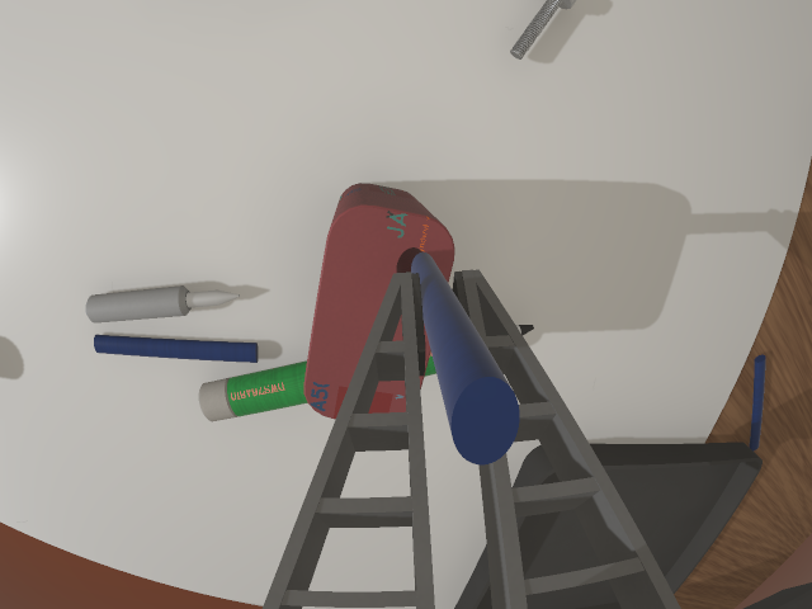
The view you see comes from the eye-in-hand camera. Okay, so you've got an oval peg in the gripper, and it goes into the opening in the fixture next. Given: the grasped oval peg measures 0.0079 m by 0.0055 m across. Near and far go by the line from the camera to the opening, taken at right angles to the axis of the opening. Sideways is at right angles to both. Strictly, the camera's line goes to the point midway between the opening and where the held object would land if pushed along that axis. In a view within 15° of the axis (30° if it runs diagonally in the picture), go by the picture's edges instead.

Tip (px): (423, 269)
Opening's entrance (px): (411, 267)
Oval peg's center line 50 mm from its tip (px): (453, 342)
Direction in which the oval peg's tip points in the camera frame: [-0.01, -0.22, 0.97]
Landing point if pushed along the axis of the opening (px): (423, 269)
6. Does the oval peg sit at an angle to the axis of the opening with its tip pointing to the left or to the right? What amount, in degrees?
Right, 1 degree
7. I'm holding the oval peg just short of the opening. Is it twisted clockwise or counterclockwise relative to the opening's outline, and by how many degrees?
Counterclockwise, 14 degrees.
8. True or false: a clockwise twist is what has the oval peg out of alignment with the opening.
False
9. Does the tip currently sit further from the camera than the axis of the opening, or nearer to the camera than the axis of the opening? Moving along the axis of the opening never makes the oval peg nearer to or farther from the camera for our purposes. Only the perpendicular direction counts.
Further
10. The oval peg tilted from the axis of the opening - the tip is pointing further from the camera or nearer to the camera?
Further
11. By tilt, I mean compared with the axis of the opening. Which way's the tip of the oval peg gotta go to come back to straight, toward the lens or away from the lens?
Toward
